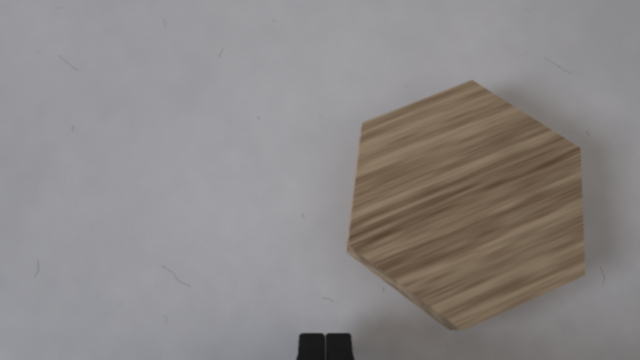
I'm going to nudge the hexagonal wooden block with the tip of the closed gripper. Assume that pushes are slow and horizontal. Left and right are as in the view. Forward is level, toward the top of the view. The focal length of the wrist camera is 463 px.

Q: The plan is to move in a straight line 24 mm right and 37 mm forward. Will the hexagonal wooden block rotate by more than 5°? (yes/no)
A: yes

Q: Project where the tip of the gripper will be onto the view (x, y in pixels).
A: (393, 236)

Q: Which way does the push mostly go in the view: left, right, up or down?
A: up

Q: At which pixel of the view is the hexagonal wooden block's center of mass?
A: (460, 201)

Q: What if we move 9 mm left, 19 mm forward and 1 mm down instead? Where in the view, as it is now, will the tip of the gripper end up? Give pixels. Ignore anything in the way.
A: (299, 289)
